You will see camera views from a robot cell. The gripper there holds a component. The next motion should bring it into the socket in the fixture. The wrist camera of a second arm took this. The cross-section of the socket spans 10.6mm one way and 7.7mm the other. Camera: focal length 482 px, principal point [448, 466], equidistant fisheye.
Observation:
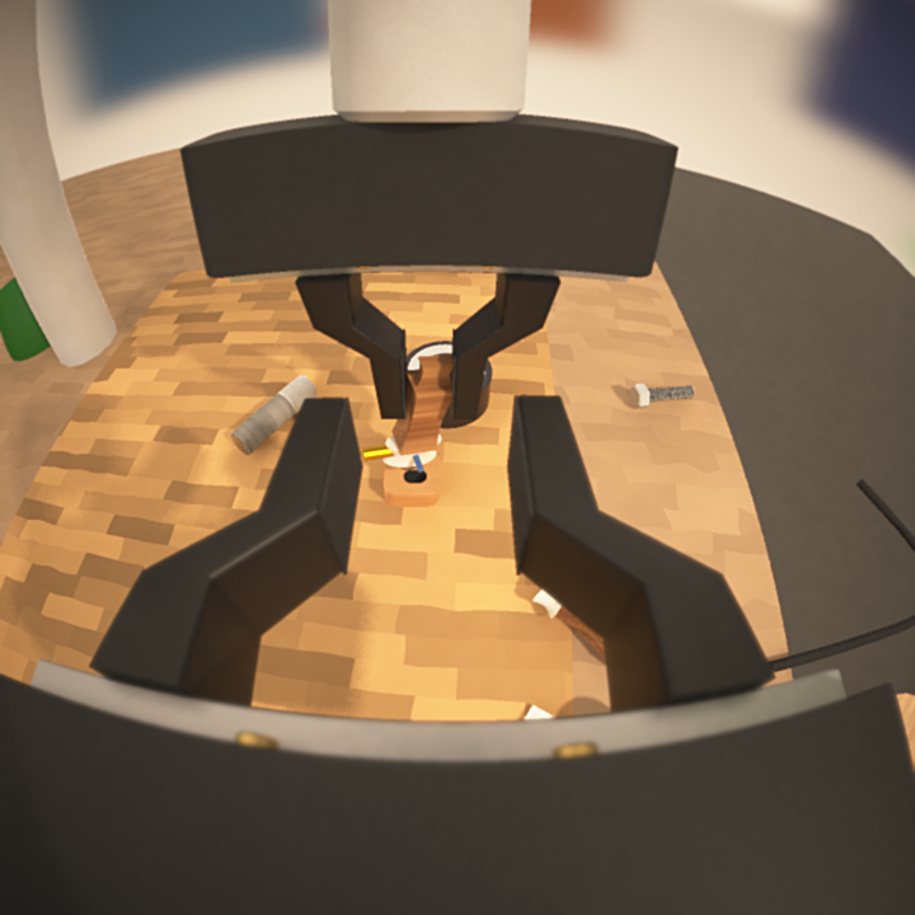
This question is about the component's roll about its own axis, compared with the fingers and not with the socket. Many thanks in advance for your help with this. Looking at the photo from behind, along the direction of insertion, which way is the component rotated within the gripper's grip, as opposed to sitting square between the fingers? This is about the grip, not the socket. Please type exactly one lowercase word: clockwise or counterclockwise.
counterclockwise
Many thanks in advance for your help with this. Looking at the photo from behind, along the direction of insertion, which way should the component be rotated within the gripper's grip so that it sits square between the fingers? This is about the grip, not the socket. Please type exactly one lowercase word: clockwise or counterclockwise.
clockwise
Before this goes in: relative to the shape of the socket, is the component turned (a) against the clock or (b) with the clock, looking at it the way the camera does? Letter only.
a
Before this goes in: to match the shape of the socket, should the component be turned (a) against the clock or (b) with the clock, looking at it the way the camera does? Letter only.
b
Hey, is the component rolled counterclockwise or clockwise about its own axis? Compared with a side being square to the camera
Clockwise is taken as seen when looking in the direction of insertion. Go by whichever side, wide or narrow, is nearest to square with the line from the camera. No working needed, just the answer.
counterclockwise
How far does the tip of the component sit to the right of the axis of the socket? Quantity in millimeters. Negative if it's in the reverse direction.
-3.0
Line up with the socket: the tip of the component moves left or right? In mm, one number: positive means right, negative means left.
3.0
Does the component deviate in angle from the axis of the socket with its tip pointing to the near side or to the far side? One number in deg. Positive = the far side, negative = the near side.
2
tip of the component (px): [407, 463]
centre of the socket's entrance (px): [415, 476]
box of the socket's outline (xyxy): [403, 469, 427, 483]
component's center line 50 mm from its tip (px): [432, 379]
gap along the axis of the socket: 8.4 mm
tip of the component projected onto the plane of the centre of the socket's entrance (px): [408, 475]
